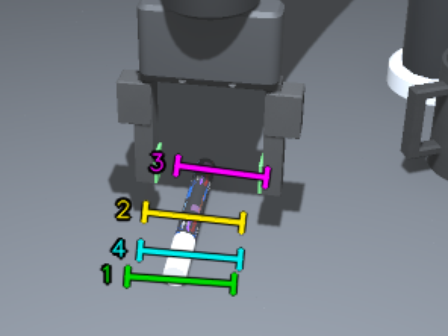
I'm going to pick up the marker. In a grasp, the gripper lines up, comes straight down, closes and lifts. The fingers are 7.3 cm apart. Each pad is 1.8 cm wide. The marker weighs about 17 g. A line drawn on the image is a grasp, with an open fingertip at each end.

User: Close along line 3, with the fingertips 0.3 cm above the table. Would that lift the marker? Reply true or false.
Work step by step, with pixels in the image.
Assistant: Open fingertips: [177, 165] and [266, 177]
Way in: clear.
The fingers overlap it by 1.3 cm from their tips.
Width at the pads: 1.5 cm
Once gripped, the pads press on it head-on.
Weight: about 17 g
Center of mass: [191, 217], 6.9 cm horizontally from the middle of where it's gripped
The pads can hold that.
Answer: true
